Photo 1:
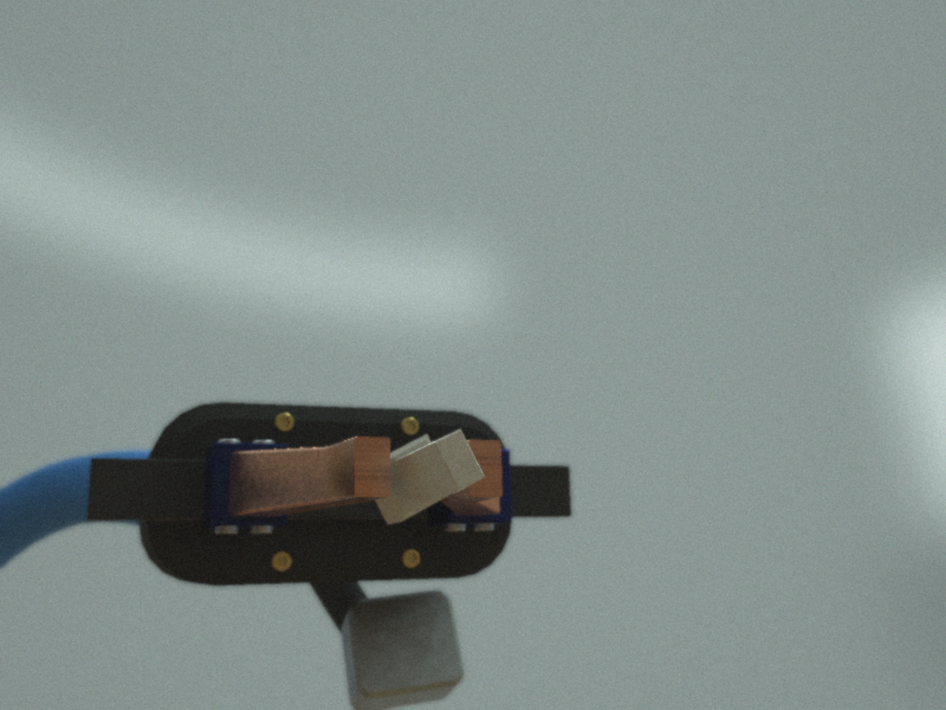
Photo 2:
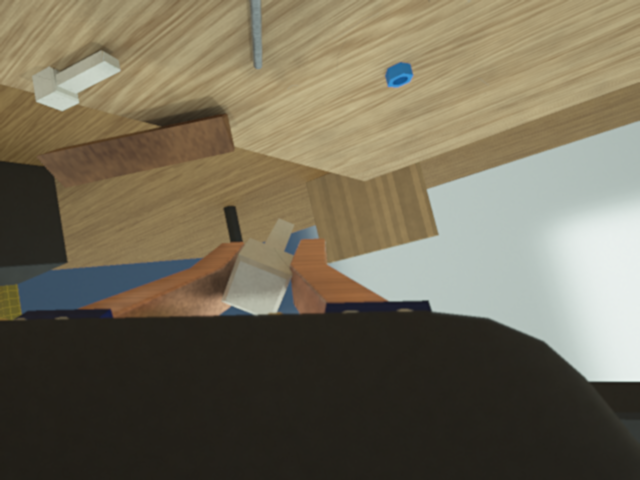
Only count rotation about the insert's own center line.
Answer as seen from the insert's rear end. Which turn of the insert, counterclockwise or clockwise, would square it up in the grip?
Counterclockwise

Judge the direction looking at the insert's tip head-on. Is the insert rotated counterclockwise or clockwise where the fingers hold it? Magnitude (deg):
Counterclockwise, 27°

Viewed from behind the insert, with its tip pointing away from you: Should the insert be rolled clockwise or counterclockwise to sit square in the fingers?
Counterclockwise
